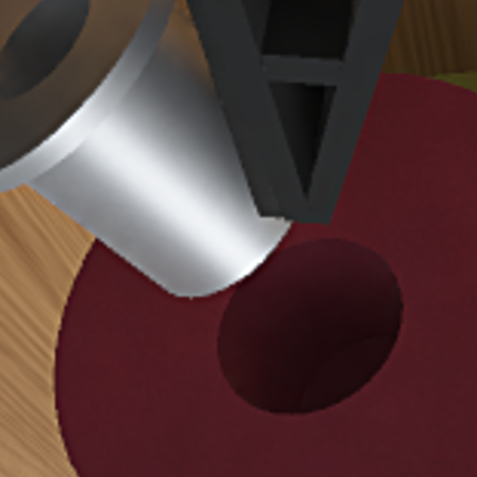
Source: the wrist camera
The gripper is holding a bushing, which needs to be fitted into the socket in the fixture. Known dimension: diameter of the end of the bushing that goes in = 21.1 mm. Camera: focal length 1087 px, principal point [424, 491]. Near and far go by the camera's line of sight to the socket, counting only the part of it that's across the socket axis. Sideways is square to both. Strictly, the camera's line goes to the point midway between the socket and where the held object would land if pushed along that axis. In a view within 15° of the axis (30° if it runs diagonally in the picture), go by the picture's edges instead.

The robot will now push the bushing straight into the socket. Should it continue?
Not yet. Swing the bushing's tail end 10° right and 12° toward the camera, pivoting on its leading end. Then slide it straight in.

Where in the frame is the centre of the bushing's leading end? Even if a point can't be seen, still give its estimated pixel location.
[227, 208]

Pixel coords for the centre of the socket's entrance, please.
[307, 324]

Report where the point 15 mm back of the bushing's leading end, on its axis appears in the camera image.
[120, 112]

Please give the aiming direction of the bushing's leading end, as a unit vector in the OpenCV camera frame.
[0.53, 0.39, 0.75]

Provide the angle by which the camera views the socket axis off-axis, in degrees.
38

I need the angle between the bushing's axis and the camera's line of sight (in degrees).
58

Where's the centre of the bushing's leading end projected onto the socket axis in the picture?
[218, 209]

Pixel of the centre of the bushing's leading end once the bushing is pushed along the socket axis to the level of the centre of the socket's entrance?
[315, 323]
